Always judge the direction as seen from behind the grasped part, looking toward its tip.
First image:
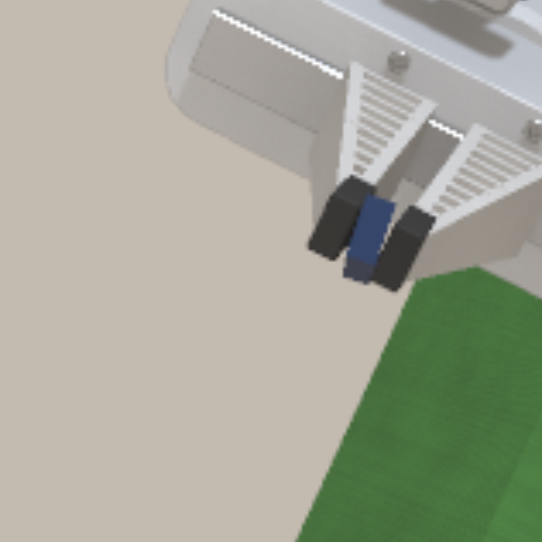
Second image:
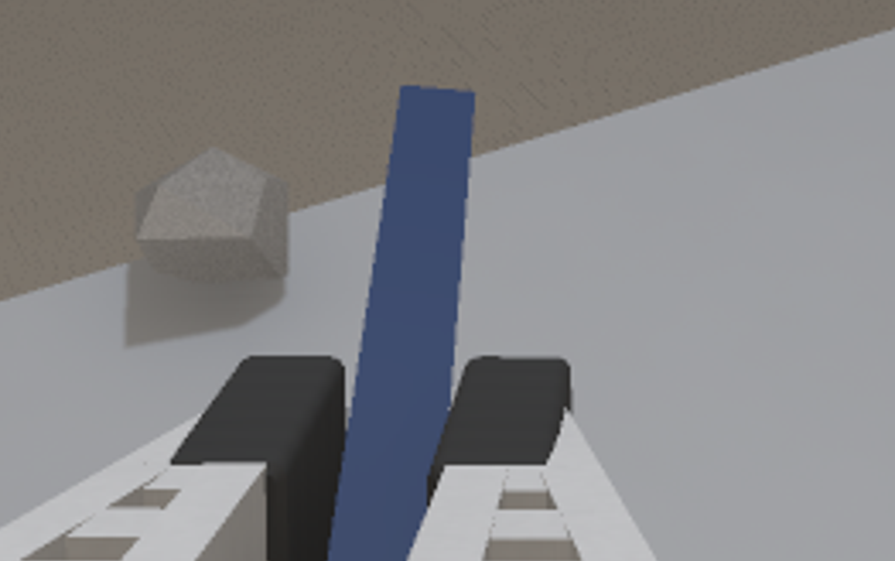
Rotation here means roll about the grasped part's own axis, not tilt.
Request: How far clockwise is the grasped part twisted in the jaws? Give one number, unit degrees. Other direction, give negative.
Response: +8

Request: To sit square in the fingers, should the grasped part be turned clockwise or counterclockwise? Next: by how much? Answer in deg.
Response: Counterclockwise, 8°
